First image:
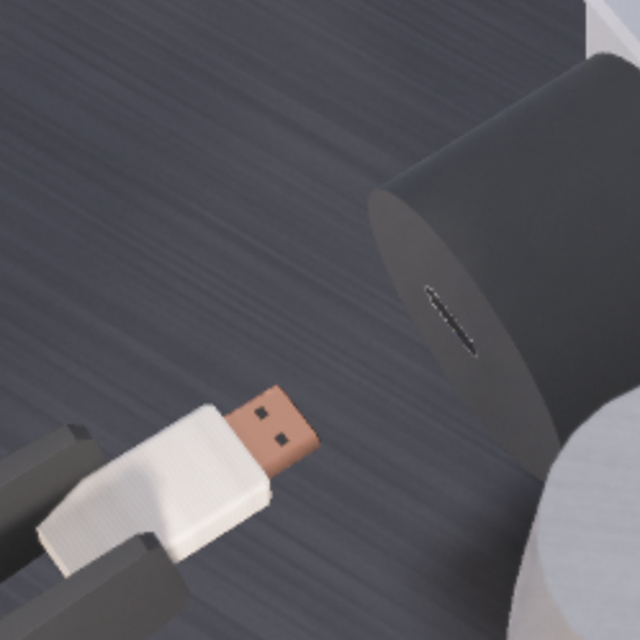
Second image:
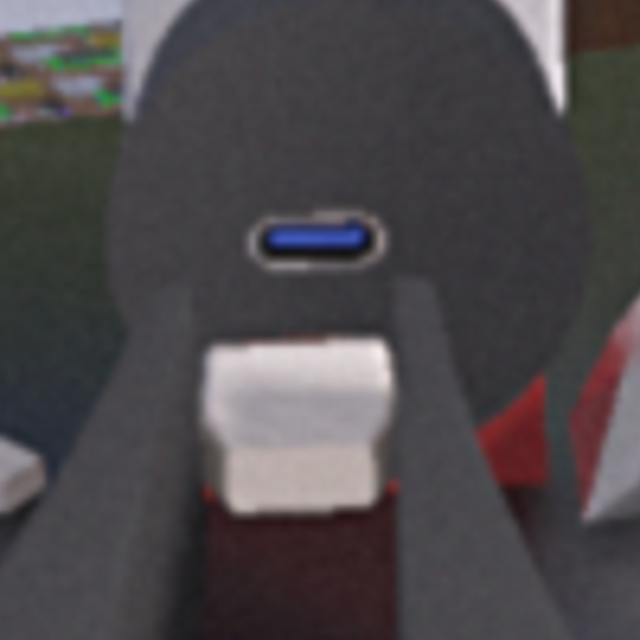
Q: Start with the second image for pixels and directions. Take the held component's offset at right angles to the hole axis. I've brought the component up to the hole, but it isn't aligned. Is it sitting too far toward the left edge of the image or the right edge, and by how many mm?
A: The left edge, 1.3 mm

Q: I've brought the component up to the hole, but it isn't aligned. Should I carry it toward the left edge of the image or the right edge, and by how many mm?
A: The right edge, 1.3 mm

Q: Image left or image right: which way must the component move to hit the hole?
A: Image right

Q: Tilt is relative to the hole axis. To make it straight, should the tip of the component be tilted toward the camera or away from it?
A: The tip should be tilted 5° toward the camera.

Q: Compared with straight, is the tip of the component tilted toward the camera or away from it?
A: The tip is tilted 5° away from the camera.

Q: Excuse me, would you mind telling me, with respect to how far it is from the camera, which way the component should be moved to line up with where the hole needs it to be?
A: Nearer the camera

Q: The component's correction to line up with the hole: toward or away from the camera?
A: Toward
